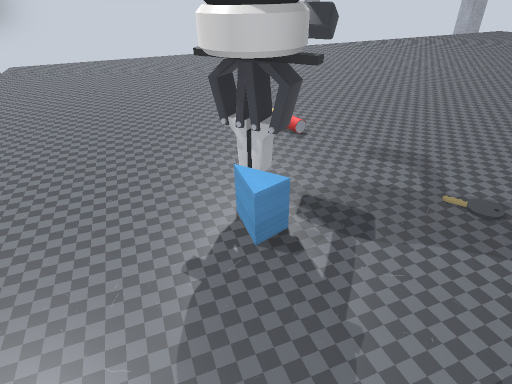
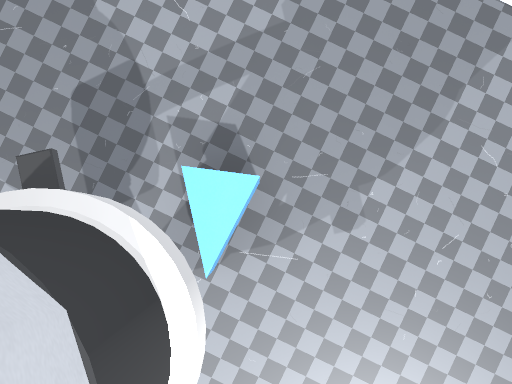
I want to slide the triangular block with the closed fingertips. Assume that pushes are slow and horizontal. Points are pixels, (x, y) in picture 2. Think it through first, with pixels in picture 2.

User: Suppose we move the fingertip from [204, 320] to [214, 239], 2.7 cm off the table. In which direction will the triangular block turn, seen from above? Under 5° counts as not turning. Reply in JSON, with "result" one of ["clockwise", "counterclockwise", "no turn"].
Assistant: Center of mass: [219, 207]
The line of the push goes through the center of mass.
That leaves almost no lever to turn it.
Answer: {"result": "no turn"}
